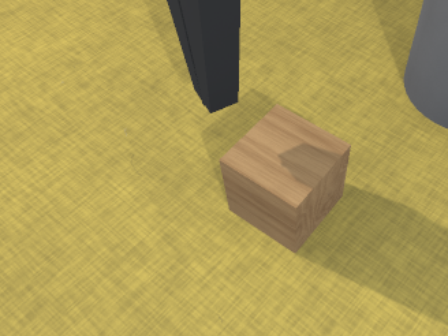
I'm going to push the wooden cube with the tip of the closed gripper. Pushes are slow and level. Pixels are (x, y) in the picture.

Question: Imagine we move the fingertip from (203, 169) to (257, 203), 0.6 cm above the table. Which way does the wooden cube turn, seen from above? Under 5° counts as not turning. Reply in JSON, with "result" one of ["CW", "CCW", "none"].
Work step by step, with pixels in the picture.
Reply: In the picture, it goes mostly right.
The center of mass is at (286, 179). Projected to the push's height, it's at (286, 196).
The push's line passes below the center of mass.
Pushing right, below the center of mass, turns it counterclockwise.
Answer: {"result": "CCW"}
